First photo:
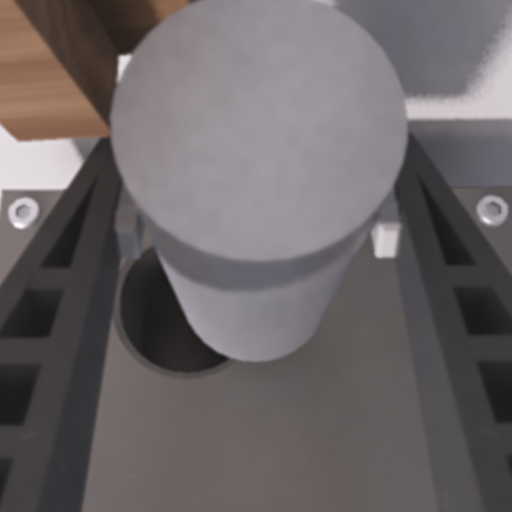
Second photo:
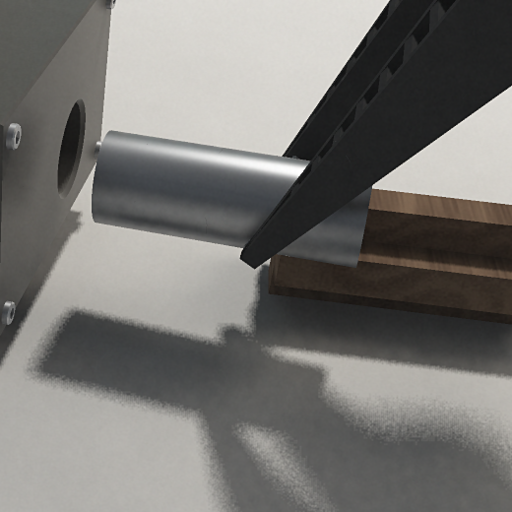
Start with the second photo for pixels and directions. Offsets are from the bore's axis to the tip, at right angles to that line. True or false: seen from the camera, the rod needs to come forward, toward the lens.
False
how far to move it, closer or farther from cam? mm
farther, 10.6 mm
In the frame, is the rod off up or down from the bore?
down
